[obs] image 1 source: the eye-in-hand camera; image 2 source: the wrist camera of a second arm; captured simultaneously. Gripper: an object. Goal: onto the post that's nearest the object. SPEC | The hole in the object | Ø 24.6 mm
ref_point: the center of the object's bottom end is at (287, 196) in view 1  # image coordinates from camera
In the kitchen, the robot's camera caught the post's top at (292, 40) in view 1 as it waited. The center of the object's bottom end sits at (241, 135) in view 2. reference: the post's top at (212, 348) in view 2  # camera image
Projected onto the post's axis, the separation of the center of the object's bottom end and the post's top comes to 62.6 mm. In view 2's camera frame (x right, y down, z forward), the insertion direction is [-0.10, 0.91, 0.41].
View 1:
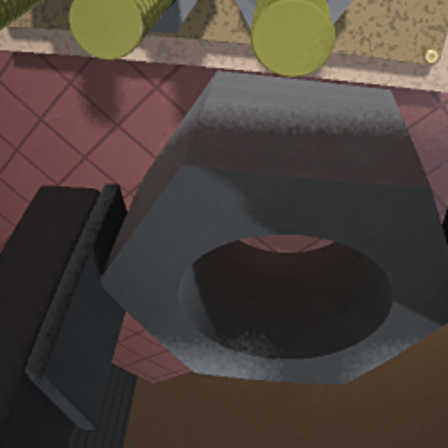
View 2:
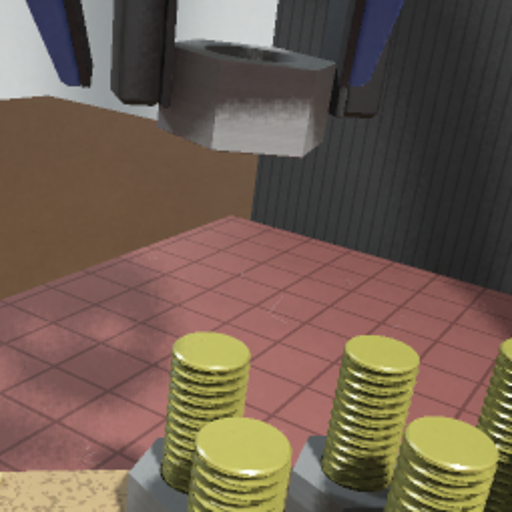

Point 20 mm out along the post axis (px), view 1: (294, 71)
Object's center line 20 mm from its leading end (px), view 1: (285, 306)
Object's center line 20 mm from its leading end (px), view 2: (252, 55)
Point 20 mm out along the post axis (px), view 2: (219, 286)
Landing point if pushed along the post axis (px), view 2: (217, 348)
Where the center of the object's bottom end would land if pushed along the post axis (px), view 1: (287, 40)
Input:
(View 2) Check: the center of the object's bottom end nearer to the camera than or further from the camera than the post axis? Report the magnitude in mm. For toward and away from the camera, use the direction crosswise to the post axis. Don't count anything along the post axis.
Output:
Further, 0.5 mm
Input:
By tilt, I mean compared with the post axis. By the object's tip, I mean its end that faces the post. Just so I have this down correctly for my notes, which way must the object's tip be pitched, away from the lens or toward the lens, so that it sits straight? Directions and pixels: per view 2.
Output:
Toward
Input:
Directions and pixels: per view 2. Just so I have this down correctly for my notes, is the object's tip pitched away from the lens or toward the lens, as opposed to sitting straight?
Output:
Away
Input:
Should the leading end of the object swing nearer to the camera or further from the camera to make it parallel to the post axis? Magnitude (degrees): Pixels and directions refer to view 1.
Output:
Nearer, 2°
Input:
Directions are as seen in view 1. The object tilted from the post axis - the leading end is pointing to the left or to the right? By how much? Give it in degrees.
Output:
Right, 1°
